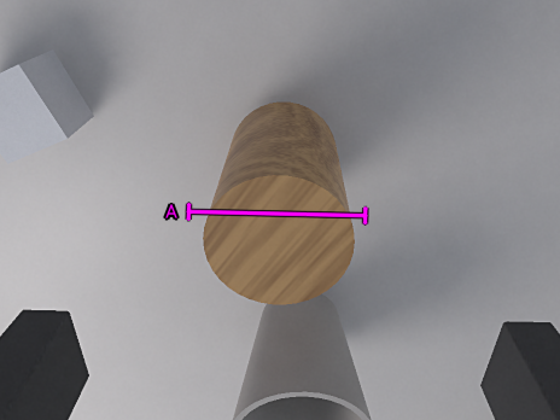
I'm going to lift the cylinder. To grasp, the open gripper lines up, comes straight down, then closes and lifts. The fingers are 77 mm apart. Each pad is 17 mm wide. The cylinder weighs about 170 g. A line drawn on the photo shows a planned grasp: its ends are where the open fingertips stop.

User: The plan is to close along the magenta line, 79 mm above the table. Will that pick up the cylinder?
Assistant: Yes
